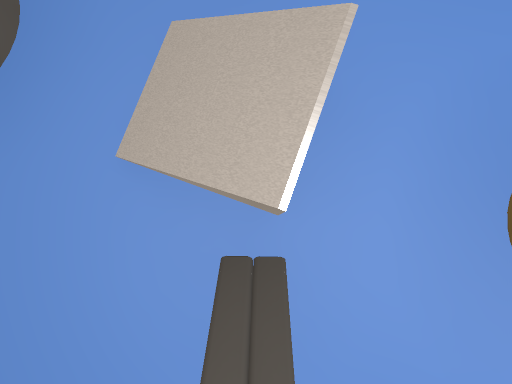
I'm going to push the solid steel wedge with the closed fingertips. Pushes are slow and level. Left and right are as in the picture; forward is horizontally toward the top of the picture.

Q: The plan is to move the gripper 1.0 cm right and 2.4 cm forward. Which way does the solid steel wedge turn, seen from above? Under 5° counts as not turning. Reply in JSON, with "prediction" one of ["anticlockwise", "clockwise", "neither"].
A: {"prediction": "anticlockwise"}

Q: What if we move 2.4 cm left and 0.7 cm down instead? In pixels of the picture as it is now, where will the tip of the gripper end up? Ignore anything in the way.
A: (182, 260)

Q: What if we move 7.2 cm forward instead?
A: (253, 47)

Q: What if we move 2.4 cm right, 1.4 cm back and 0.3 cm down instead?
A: (331, 307)
